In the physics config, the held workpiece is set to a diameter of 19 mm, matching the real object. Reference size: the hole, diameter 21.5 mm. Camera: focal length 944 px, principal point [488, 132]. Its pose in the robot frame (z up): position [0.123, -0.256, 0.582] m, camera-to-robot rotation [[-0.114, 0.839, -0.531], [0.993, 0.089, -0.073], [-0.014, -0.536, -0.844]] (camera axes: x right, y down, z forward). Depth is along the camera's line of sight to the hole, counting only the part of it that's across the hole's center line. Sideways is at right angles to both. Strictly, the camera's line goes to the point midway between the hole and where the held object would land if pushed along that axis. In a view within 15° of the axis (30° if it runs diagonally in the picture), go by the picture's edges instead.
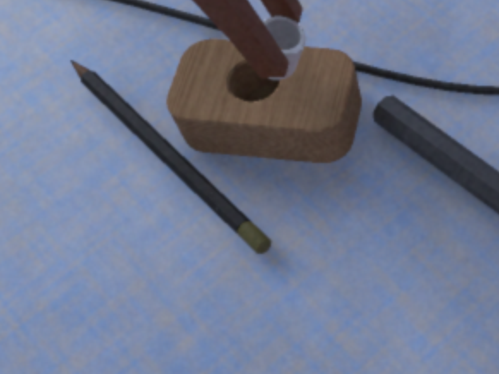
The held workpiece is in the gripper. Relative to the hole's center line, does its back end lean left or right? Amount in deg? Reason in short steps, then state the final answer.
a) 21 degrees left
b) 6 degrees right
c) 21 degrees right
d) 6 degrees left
Leading end at [273, 60]
10 mm back along its center line: [278, 46]
If it were straight, that would be at [268, 45]
The difference has a component of 9.0 px right
At about 2.53 px/mm, that's 9.0 / 2.53 = 3.6 mm
Its back end leans asin(3.6 / 10) = 21° that way, so its leading end points left
Answer: c
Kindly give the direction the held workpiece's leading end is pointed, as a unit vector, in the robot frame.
[0.06, -0.38, -0.92]
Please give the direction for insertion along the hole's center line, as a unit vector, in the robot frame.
[0.00, 0.00, -1.00]
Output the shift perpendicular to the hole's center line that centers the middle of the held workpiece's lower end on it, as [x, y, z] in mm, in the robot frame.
[2.5, -10.1, 0.0]
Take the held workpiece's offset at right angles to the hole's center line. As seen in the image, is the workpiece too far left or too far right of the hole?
Too far right
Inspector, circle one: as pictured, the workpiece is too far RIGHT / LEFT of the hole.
Right
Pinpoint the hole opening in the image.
[254, 79]
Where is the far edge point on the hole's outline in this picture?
[247, 60]
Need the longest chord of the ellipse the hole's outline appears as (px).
52
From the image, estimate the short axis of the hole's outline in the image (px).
40
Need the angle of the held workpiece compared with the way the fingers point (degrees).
33
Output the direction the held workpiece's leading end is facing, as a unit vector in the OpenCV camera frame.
[-0.37, 0.51, 0.78]
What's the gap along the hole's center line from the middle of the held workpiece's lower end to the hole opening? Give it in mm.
11.3 mm
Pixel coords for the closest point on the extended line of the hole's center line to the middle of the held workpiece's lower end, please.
[248, 63]
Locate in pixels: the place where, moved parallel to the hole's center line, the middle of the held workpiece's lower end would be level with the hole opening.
[279, 76]
